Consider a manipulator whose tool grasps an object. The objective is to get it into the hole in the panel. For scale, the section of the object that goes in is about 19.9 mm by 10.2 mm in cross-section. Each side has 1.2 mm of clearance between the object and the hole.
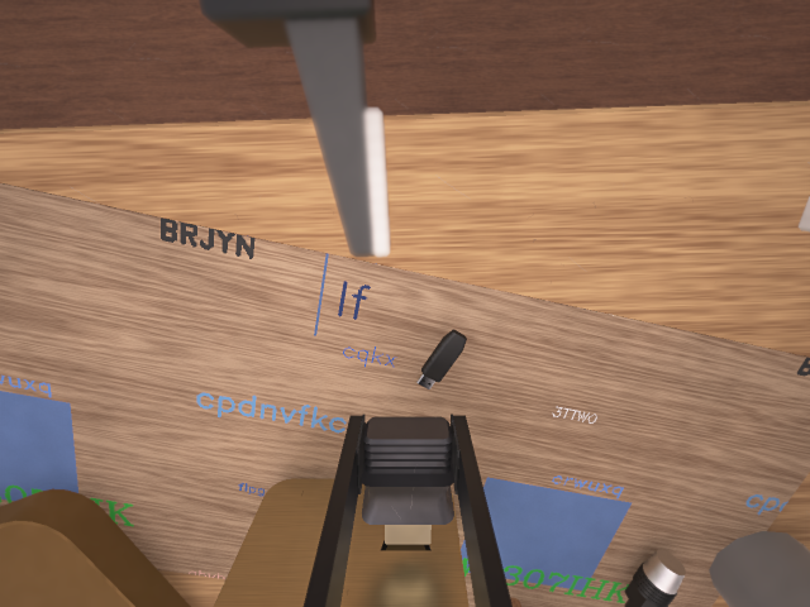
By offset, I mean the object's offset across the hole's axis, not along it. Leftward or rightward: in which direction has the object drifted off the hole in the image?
Rightward
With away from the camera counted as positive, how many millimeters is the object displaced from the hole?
-7.8 mm
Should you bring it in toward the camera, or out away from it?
Out away from it
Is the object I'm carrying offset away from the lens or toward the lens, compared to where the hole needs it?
It's offset toward the lens.
